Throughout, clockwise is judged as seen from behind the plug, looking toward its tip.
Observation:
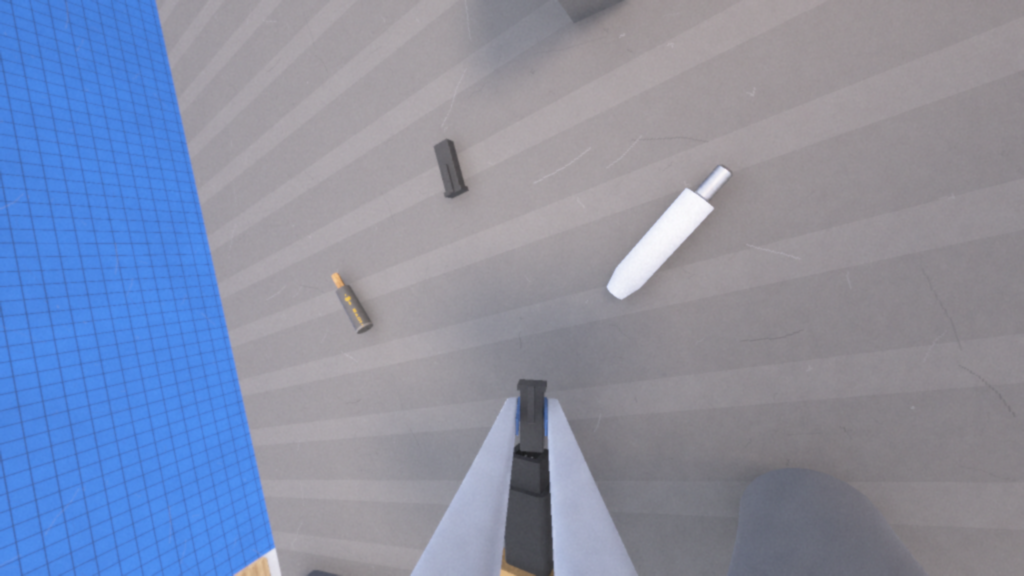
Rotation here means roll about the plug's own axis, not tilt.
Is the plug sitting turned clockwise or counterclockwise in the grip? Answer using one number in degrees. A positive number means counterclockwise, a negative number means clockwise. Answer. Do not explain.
-6

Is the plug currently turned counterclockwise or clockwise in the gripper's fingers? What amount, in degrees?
Clockwise, 6°

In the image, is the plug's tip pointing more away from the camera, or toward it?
Away
